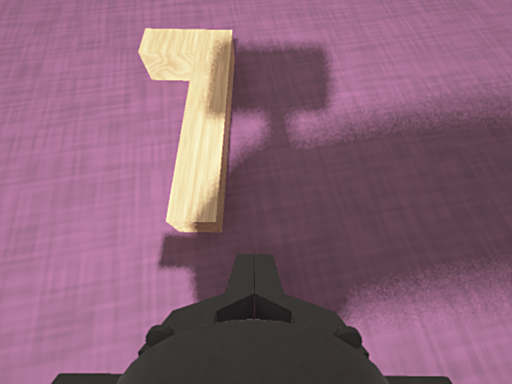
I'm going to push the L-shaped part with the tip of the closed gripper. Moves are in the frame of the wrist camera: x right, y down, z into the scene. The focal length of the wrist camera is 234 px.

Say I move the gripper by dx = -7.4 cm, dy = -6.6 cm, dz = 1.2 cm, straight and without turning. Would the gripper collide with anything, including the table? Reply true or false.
true

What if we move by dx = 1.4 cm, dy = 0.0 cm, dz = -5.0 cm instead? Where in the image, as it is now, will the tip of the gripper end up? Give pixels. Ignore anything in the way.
(328, 365)
